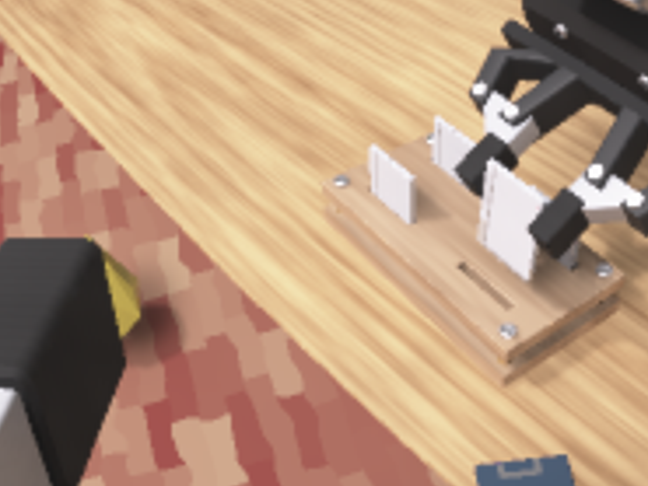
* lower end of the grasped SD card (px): (503, 260)
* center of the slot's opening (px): (485, 284)
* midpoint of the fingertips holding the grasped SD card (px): (503, 214)
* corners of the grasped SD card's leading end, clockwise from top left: (476, 240), (481, 237), (531, 280), (526, 283)
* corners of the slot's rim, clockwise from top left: (456, 265), (464, 260), (515, 304), (507, 309)
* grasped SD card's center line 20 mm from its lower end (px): (511, 211)
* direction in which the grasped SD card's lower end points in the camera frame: [-0.06, 0.78, 0.63]
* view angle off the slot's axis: 44°
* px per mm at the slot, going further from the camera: 2.2
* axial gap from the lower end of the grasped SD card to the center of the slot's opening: 0.0139 m
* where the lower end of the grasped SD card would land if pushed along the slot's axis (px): (500, 290)
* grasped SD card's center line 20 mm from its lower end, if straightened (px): (508, 212)
